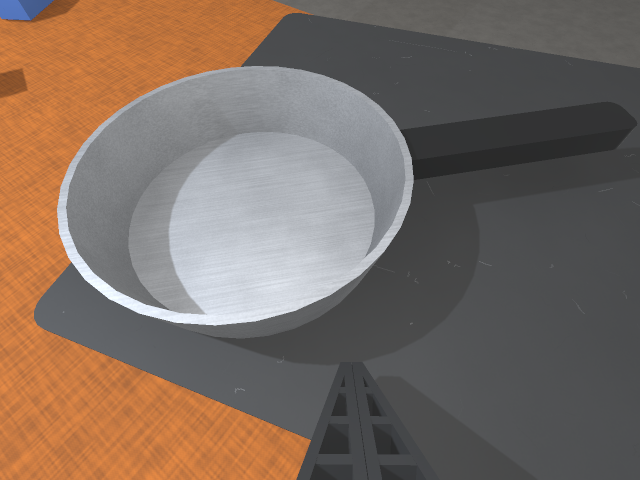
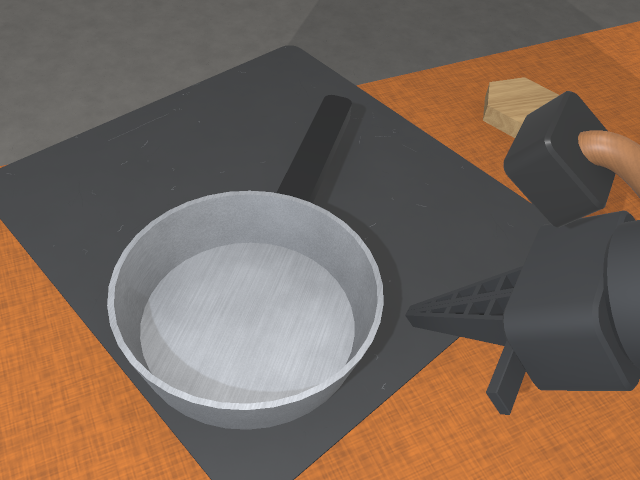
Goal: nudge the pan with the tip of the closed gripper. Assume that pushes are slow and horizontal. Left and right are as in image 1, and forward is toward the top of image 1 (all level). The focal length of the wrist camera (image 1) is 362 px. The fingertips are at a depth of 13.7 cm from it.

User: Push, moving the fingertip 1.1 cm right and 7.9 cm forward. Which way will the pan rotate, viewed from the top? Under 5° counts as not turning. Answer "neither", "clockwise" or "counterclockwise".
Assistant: counterclockwise

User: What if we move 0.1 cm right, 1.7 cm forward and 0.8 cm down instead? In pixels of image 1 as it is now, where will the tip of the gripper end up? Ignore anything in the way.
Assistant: [350, 337]

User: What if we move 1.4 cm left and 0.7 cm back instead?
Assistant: [315, 392]

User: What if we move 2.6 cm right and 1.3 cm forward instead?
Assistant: [414, 338]

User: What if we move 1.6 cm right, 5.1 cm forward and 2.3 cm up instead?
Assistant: [388, 228]
